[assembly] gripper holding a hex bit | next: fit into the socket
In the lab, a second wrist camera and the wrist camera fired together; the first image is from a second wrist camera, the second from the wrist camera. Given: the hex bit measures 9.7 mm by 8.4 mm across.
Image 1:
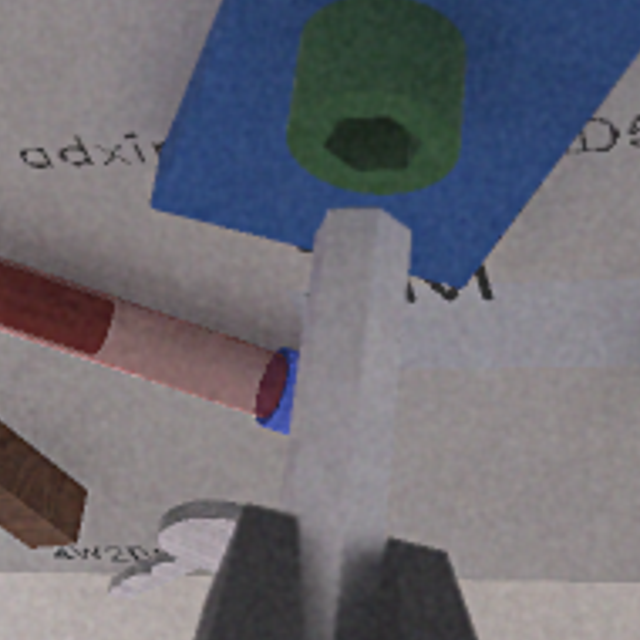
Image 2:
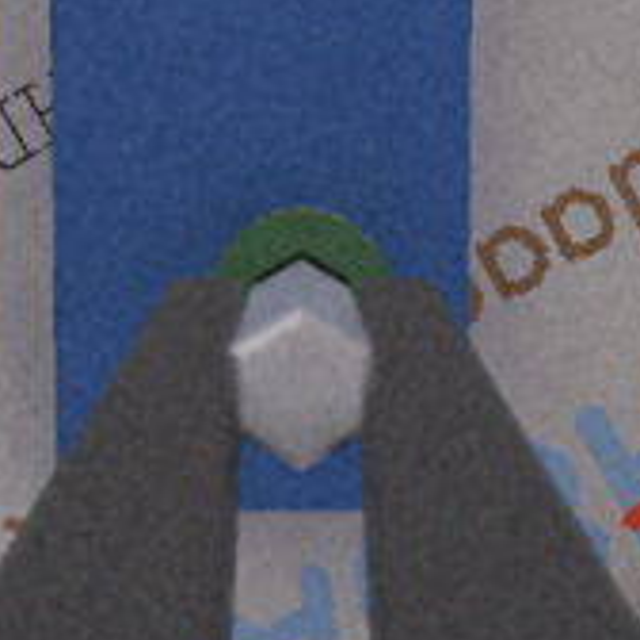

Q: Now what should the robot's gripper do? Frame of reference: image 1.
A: It's lined up and straight, so push it straight in.
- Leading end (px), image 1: (363, 228)
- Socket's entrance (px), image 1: (372, 144)
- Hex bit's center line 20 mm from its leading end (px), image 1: (343, 412)
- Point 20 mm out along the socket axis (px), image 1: (354, 314)
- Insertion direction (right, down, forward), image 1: [0.12, -0.77, 0.62]
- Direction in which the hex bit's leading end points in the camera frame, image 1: [0.13, -0.77, 0.62]
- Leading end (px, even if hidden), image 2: (300, 315)
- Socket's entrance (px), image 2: (301, 306)
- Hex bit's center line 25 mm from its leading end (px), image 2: (300, 342)
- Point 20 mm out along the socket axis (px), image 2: (300, 325)
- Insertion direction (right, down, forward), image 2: [0.01, -0.10, 0.99]
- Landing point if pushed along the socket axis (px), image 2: (301, 306)
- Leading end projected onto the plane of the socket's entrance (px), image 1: (372, 144)
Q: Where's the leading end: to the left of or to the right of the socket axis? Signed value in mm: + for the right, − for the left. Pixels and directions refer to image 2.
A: 0.0
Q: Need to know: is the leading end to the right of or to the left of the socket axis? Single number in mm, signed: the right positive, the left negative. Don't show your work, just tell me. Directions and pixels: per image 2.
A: 0.0
